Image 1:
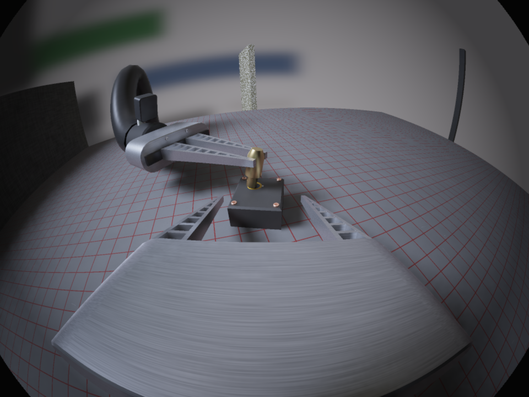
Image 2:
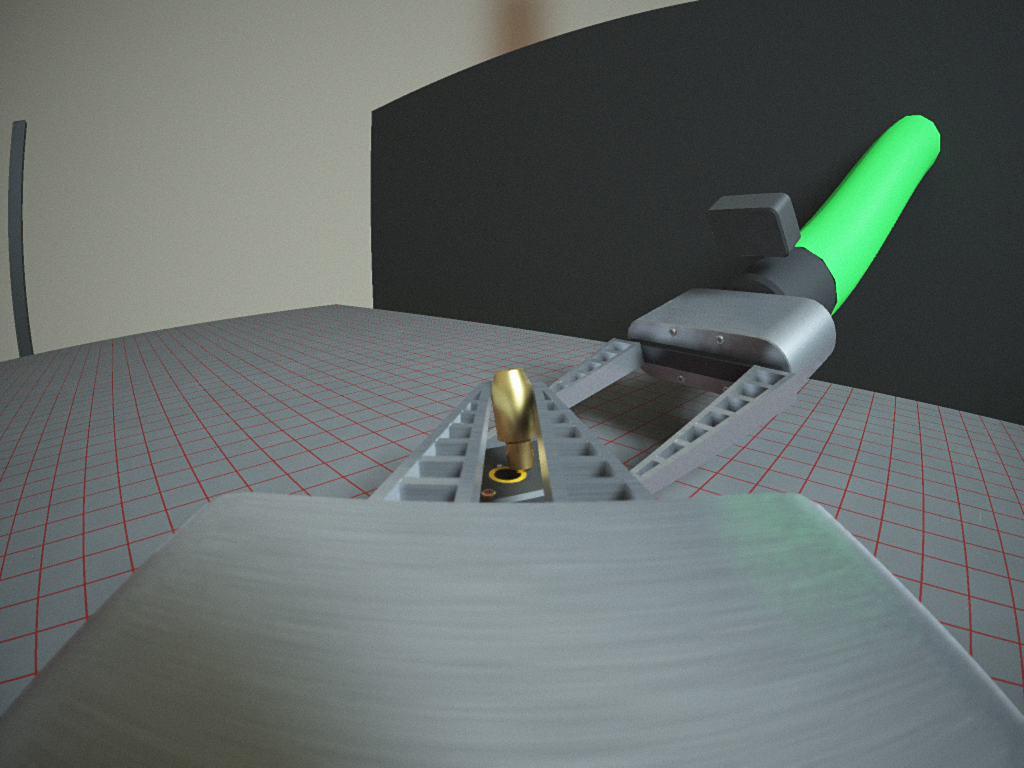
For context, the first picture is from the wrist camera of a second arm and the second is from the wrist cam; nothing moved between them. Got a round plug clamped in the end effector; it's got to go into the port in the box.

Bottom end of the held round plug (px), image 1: (251, 186)
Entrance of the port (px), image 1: (254, 185)
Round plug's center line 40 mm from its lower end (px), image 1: (257, 150)
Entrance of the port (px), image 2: (507, 474)
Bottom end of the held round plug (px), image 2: (522, 469)
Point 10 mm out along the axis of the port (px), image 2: (507, 451)
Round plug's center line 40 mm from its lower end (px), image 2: (508, 372)
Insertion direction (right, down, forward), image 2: [0.00, 0.96, 0.26]
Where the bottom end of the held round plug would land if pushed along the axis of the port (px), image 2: (522, 474)
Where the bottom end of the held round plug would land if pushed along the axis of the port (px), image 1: (251, 188)
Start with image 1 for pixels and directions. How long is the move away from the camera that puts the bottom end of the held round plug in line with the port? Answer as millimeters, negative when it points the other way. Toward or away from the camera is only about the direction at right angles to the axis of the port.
5
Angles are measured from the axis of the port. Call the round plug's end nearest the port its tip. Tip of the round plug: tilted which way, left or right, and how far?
12° to the left
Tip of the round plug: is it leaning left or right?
Left.
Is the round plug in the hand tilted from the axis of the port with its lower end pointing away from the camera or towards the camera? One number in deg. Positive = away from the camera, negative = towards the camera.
-1
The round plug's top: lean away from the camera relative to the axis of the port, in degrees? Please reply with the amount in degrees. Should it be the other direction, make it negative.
1
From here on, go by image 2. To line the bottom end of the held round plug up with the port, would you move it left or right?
Left
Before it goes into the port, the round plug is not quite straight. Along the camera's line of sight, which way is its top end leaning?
Away from the camera
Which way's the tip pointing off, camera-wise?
Toward the camera.
